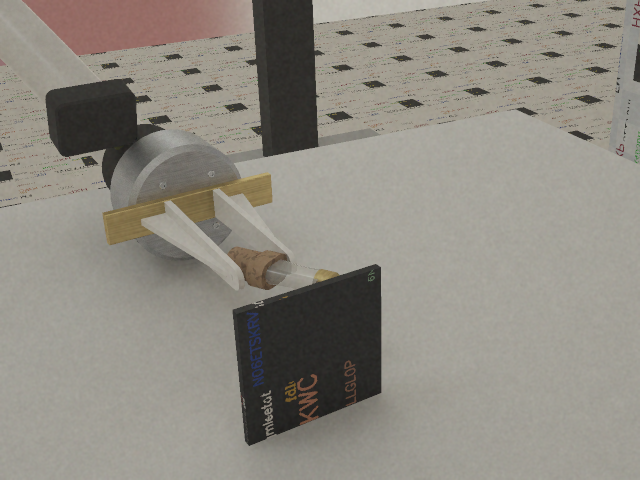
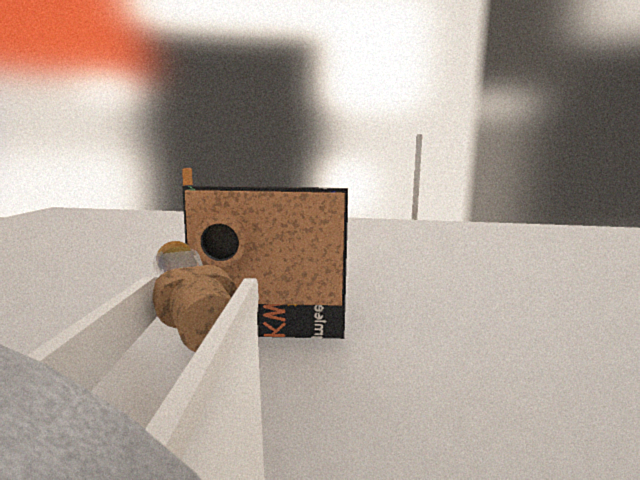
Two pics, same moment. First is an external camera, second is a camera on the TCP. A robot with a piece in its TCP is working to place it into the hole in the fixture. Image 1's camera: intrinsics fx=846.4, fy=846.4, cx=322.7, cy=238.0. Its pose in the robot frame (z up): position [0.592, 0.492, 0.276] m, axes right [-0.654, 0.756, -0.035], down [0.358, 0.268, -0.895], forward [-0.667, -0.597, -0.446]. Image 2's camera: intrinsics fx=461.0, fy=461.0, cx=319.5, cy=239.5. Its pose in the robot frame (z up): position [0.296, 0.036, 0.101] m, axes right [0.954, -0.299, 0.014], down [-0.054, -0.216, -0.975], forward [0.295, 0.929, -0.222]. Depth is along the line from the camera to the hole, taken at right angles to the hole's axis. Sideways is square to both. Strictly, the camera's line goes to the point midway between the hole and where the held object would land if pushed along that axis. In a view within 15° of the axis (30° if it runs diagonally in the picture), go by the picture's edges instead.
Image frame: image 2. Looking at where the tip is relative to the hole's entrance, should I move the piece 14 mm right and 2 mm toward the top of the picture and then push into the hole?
Not yet. Swing the piece's rear end 27° left and 3° toward the top of the picture, pivoting on its tip. Then make that move, and push it straight in.
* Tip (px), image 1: (334, 285)
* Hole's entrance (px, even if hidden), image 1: (332, 307)
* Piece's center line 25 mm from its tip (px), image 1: (296, 276)
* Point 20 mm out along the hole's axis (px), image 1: (312, 291)
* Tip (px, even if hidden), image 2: (174, 257)
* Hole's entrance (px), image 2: (219, 242)
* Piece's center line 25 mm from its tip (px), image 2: (184, 276)
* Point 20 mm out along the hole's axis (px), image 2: (208, 253)
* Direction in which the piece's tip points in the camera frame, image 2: [-0.43, -0.25, 0.87]
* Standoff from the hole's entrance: 21 mm
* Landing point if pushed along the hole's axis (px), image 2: (189, 245)
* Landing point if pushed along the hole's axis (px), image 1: (355, 302)
